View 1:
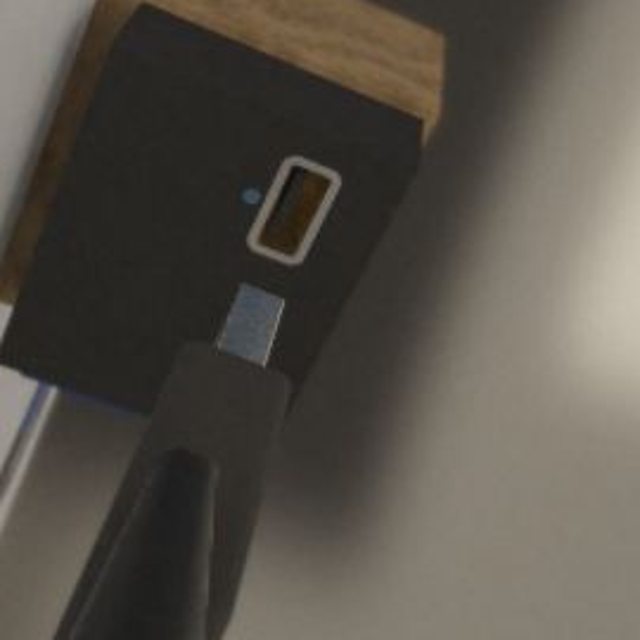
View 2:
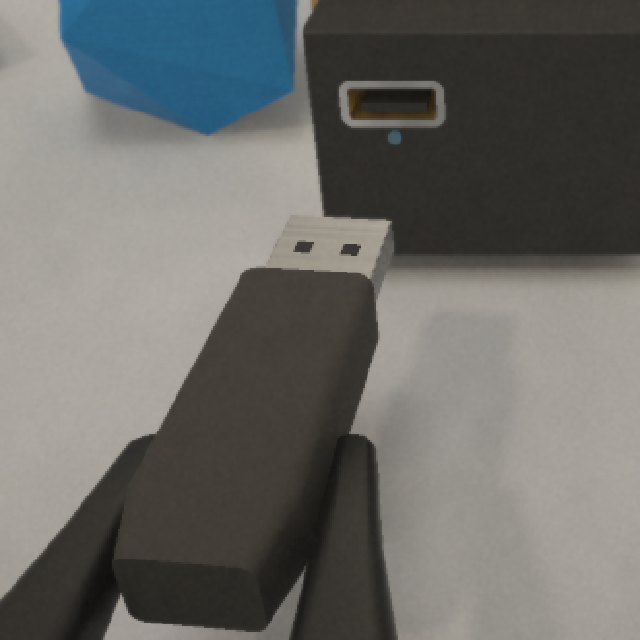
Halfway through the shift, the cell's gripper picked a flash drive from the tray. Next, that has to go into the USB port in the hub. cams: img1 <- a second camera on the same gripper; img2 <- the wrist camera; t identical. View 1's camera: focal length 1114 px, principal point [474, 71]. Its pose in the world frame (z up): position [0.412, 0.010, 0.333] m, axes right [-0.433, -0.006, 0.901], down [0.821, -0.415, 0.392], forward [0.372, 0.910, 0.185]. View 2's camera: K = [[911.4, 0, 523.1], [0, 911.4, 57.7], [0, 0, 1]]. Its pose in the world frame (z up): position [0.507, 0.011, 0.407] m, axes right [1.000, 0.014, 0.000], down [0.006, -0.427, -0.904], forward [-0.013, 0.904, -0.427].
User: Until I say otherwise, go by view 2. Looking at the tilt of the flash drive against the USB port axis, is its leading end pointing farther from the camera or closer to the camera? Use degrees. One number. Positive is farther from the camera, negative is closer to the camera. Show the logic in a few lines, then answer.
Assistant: Leading end at [342, 232]
30 mm back along its center line: [252, 447]
If it were straight, that would be at [280, 438]
The difference has a component of 16.8 px farther from the camera
At about 8.17 px/mm, that's 16.8 / 8.17 = 2.1 mm
Its back end leans asin(2.1 / 30) = 4° that way, so its leading end points closer to the camera
Answer: -4
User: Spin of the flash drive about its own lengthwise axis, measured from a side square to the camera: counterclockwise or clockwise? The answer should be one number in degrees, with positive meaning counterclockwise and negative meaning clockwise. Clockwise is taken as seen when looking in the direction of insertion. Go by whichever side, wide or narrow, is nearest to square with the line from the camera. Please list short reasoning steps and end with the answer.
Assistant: Across its leading end, its midline runs from [292, 229] to [393, 235]
Square to the camera, that would run from [294, 213] to [390, 250]
So it's rolled about 23° counterclockwise
Answer: +23
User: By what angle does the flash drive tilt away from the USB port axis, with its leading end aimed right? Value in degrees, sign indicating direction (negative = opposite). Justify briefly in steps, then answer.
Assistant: Leading end at [342, 232]
30 mm back along its center line: [252, 447]
If it were straight, that would be at [280, 438]
The difference has a component of 24.8 px left
At about 11.57 px/mm, that's 24.8 / 11.57 = 2.1 mm
Its back end leans asin(2.1 / 30) = 4° that way, so its leading end points right
Answer: +4
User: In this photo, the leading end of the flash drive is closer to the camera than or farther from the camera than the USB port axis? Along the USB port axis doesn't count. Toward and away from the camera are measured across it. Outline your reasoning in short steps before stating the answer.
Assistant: View 2: leading end at [342, 232], USB port at [392, 104]
View 1: leading end at [241, 338], USB port at [293, 211]
Let g be the gap along the axis, d the offset away from view 2's camera, and s the offset to the right in view 2
s ≈ -1.6 mm
In view 2 it looks 15.9 mm out along the axis: 0.49 g + 0.87 d + 0.01 s = 15.9
In view 1 it looks 13.2 mm out along the axis: 0.55 g - 0.37 d + 0.74 s = 13.2
Solving: g = 27.9 mm, d = 2.6 mm
Answer: farther
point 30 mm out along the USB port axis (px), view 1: [248, 377]
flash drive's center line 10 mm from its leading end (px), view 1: [219, 400]
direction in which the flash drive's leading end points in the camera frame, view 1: [0.00, -0.34, 0.94]
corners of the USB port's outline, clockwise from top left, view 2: [346, 88], [436, 88], [437, 120], [349, 120]
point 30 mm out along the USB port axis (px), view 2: [358, 228]
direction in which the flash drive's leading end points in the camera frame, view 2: [0.09, -0.46, 0.88]
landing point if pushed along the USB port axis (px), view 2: [377, 116]
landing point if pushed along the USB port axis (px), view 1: [284, 190]
